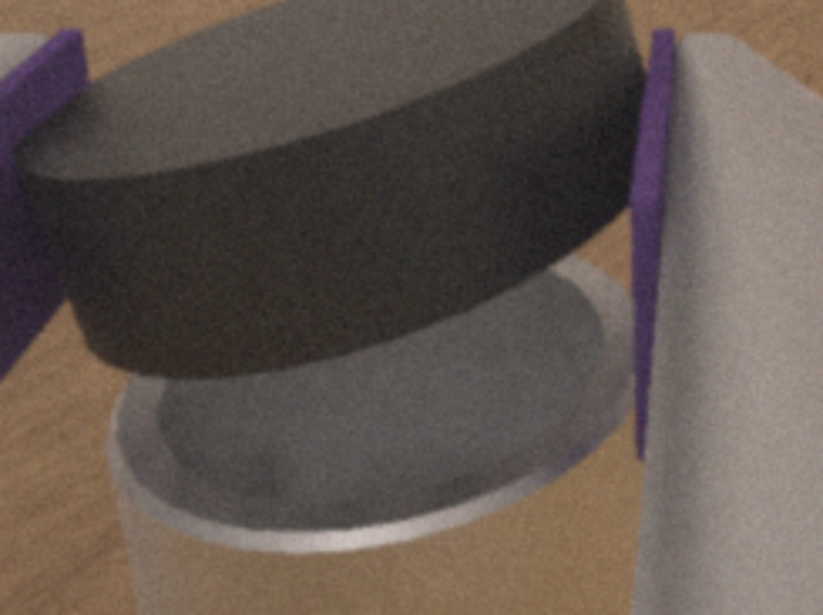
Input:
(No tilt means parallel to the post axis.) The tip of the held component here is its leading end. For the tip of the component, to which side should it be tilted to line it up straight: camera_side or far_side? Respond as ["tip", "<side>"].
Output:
["tip", "far_side"]
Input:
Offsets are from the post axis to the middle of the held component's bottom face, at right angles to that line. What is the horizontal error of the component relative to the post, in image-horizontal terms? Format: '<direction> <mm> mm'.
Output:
right 1.1 mm
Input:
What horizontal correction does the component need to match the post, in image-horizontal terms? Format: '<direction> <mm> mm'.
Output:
left 1.1 mm
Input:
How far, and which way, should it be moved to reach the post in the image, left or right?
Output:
1.1 mm left
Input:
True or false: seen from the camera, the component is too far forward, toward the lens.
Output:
False
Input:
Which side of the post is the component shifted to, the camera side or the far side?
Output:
The far side, 4.3 mm.
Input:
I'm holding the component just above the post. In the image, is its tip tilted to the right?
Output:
Yes
